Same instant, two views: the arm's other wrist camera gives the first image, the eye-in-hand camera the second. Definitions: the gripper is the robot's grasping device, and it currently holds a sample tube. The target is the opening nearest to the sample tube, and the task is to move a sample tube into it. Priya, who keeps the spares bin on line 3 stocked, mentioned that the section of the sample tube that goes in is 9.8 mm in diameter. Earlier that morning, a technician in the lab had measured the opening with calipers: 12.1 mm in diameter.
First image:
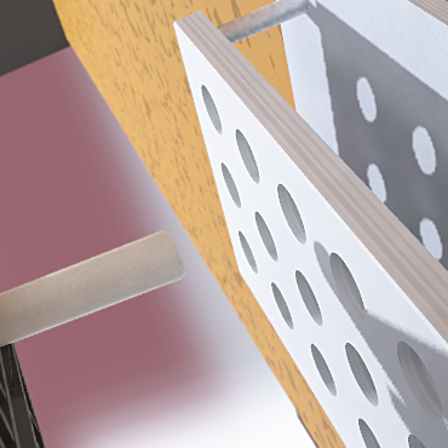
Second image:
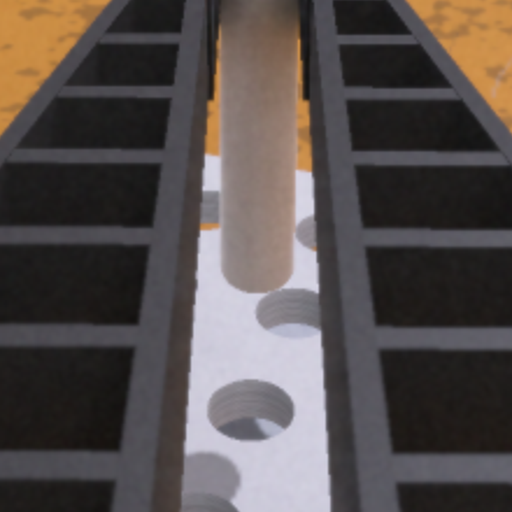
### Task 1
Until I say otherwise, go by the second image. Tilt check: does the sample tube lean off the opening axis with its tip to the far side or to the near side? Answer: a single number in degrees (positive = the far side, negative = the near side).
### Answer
0.0
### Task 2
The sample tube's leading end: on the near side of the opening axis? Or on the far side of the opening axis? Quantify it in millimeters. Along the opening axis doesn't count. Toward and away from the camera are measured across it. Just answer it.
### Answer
far side, 1 mm
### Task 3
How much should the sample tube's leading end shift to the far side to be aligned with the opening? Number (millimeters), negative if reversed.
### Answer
-1
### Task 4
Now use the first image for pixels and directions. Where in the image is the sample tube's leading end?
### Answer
(176, 252)
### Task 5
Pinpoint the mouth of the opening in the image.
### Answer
(291, 214)
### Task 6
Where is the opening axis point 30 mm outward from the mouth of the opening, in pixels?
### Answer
(136, 273)
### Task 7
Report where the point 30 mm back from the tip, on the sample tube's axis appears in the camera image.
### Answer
(28, 309)
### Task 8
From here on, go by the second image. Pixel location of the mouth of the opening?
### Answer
(250, 409)
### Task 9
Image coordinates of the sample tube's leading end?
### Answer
(257, 272)
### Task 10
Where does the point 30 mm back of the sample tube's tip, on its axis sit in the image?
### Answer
(258, 68)
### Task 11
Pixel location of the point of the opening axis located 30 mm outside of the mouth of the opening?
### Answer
(251, 221)
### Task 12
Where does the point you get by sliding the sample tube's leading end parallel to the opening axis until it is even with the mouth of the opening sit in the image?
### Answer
(256, 406)
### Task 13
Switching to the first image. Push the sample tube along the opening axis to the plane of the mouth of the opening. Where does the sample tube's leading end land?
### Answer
(289, 209)
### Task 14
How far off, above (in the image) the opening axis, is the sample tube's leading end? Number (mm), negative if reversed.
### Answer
+1
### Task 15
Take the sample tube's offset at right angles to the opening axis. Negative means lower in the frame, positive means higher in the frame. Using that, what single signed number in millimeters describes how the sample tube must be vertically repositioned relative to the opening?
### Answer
-1 mm
